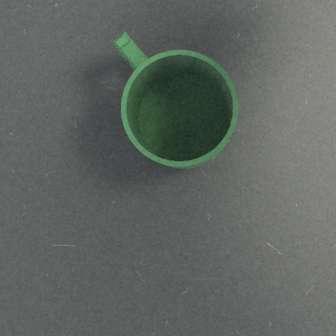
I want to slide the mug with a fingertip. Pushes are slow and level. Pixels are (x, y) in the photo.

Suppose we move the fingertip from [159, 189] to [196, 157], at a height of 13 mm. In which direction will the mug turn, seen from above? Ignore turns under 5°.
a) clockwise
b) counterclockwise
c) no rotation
b
